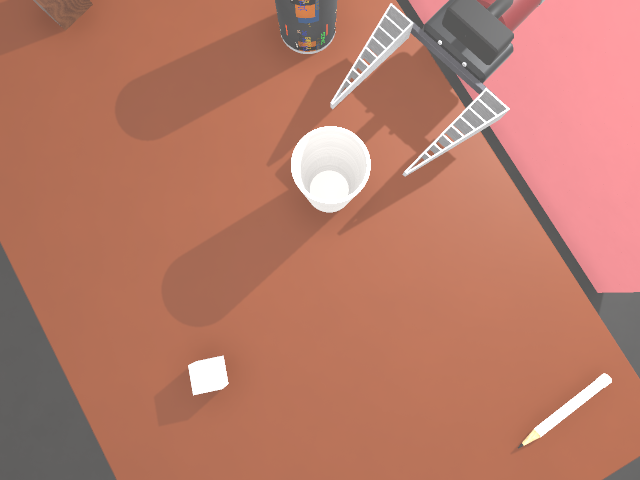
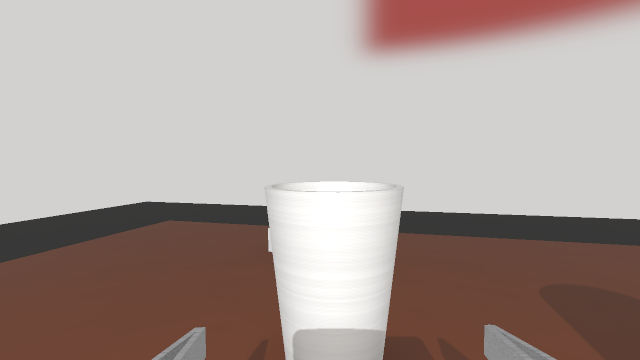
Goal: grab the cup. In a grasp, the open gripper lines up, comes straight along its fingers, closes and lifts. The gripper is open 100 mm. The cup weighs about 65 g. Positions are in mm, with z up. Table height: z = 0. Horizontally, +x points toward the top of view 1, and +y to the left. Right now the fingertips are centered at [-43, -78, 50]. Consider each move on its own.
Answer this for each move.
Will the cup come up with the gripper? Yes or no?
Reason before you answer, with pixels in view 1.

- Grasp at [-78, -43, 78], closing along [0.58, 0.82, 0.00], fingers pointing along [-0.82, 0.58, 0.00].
Open fingertips: [291, 135] and [377, 194]
Their height above the table: 78 mm
Way in: clear.
The fingers overlap it by 26 mm from their tips.
Width at the pads: 65 mm
Once gripped, the pads press on it about 20° from head-on.
Weight: about 65 g
Center of mass: [329, 179]
The pads can hold that.
Answer: Yes

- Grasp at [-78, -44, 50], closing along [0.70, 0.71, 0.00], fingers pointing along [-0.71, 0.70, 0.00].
Open fingertips: [299, 139] and [369, 206]
Their height above the table: 50 mm
Way in: clear.
The fingers overlap it by 23 mm from their tips.
Width at the pads: 58 mm
Once gripped, the pads press on it about 10° from head-on.
Weight: about 65 g
Center of mass: [329, 179]
The pads can hold that.
Answer: Yes
